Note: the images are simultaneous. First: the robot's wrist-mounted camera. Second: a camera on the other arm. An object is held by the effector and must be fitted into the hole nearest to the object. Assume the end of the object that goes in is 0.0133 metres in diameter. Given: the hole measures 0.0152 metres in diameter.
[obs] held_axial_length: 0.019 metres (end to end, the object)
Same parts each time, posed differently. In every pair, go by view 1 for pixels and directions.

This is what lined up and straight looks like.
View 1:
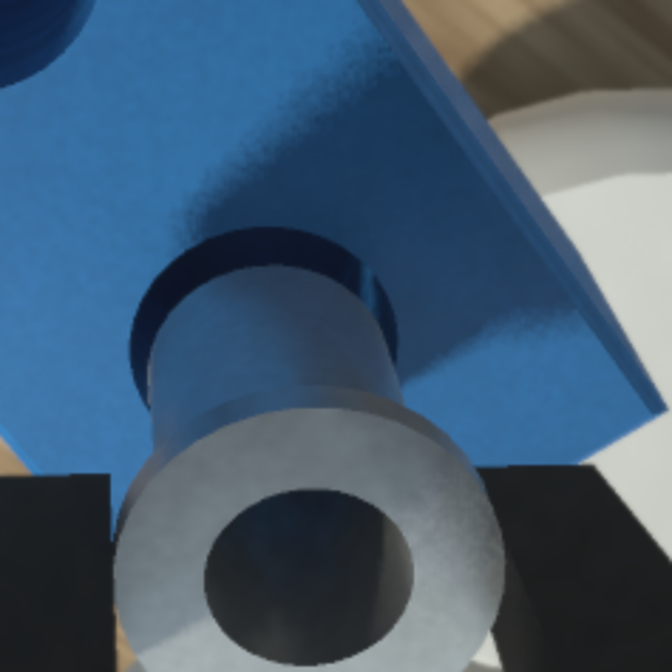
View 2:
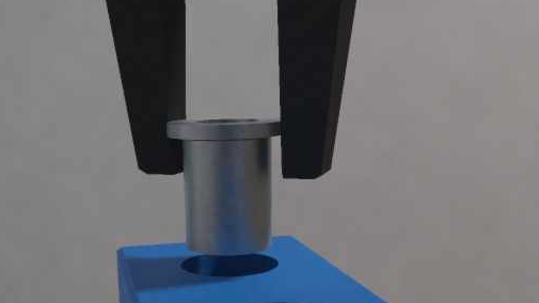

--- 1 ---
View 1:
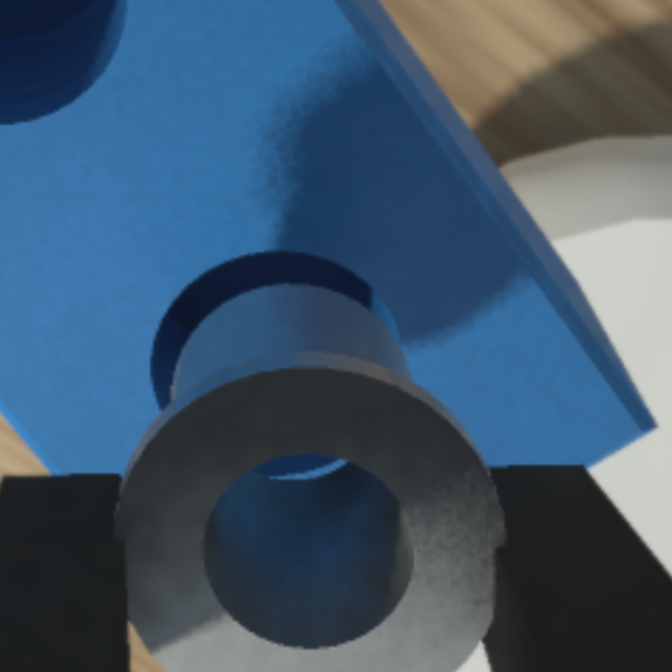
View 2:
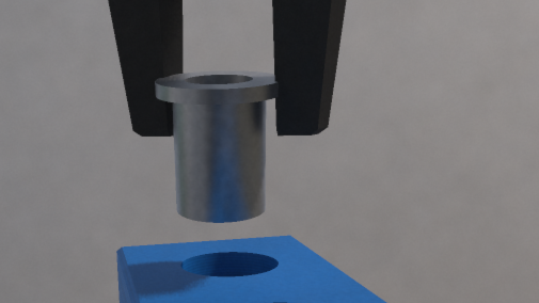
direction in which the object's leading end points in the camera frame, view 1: [0.08, -0.21, 0.97]

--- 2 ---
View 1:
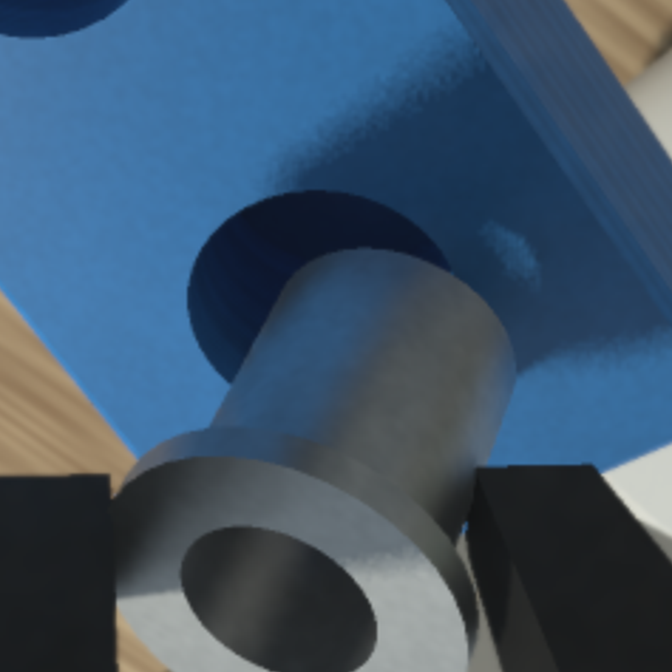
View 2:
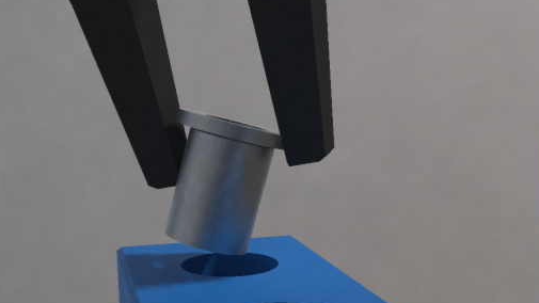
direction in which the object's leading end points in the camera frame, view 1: [0.42, -0.52, 0.75]

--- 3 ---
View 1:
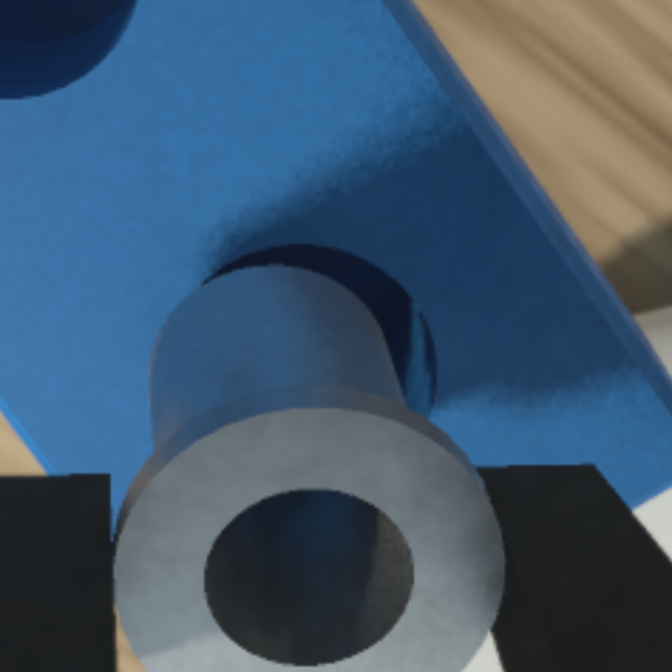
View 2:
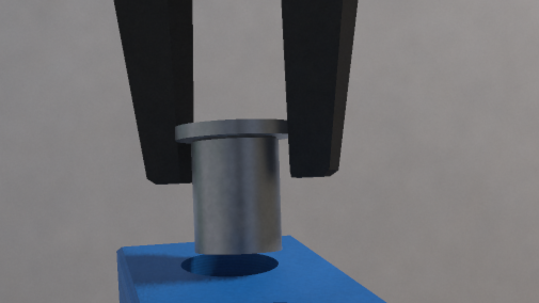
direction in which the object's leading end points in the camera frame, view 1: [0.01, -0.35, 0.94]
